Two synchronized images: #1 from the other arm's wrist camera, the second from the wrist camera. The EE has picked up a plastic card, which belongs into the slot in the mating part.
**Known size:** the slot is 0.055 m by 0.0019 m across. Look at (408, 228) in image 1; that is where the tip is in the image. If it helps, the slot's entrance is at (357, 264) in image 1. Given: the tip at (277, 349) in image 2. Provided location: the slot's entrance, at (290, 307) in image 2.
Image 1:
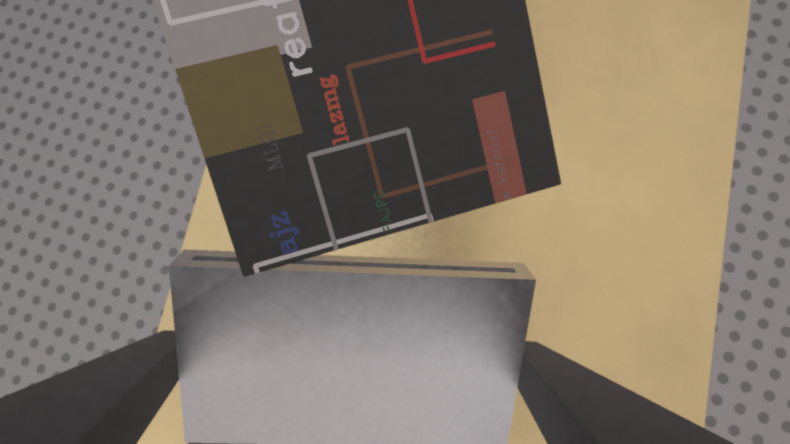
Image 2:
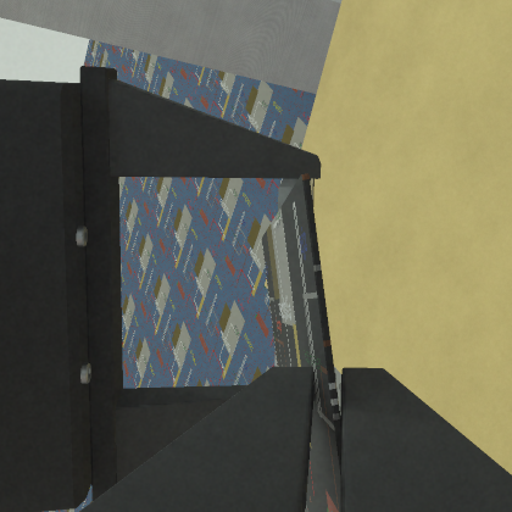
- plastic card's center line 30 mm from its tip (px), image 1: (359, 40)
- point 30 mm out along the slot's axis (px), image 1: (365, 81)
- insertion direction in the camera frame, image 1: [-0.06, 0.94, 0.33]
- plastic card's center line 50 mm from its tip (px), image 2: (300, 368)
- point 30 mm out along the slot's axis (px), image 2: (280, 353)
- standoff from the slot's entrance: 8 mm
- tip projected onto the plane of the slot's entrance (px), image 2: (279, 338)
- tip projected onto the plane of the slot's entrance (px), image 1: (405, 272)
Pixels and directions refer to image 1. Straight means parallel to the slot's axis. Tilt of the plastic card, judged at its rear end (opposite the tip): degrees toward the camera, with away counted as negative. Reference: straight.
-8°
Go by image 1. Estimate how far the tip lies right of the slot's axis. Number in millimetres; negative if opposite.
8
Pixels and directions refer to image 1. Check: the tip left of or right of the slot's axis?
right
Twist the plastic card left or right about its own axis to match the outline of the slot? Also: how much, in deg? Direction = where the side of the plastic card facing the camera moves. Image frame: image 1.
left, 8°
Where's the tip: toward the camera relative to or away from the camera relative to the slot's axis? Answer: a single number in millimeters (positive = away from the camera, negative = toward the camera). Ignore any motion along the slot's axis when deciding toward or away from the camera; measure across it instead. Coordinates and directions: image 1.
-2
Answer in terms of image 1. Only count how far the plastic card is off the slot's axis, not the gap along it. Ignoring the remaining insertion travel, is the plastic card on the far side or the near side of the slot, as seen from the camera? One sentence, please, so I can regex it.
It is on the near side.
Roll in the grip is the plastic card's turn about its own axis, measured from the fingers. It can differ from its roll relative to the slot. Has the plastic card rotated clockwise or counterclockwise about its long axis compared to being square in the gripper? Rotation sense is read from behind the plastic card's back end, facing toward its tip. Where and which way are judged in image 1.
counterclockwise
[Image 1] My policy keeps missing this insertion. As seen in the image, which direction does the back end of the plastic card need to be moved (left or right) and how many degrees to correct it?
Right, 18 degrees
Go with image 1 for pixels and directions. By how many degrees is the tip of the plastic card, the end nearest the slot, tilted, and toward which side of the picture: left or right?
18° to the right
